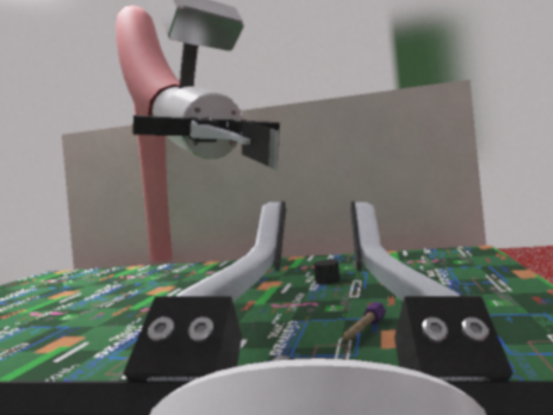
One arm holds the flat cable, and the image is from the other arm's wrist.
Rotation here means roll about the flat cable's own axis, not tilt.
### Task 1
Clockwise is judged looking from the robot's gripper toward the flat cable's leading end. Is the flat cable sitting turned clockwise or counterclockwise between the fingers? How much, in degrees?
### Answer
Clockwise, 4.8°

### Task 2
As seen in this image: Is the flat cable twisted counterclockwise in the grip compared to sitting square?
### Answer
Yes

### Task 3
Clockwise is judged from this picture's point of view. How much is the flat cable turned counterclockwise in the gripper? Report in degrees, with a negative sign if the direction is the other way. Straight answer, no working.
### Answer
4.8
